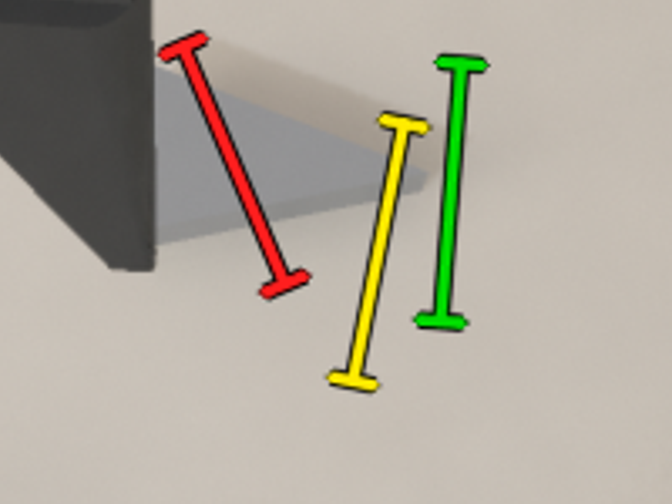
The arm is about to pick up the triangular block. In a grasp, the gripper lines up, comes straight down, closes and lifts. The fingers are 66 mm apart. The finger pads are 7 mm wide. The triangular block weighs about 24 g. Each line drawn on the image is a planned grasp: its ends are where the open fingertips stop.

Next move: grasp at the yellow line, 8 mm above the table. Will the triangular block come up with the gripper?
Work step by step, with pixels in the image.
Open fingertips: (353, 381) and (403, 123)
Way in: clear.
The fingers overlap it by 10 mm from their tips.
Width at the pads: 3 mm
Once gripped, the pads press on it about 15° from head-on.
Weight: about 24 g
Center of mass: (238, 165), 38 mm horizontally from the middle of where it's gripped
The pads can hold that.
Answer: Yes
